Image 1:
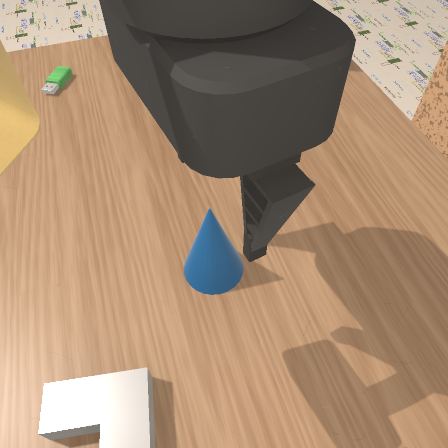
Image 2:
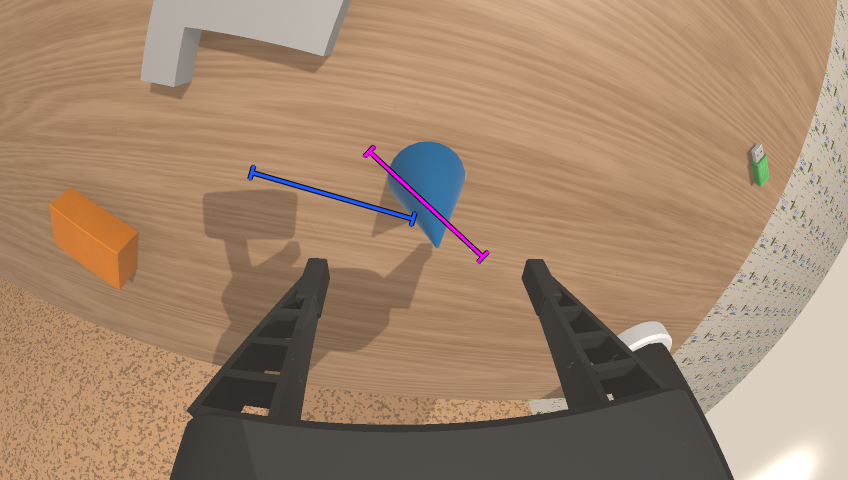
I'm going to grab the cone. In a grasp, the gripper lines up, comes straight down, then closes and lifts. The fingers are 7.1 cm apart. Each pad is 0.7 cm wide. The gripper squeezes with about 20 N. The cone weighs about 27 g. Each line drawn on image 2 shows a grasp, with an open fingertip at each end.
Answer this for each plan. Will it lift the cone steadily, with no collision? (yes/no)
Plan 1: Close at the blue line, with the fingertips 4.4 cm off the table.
no
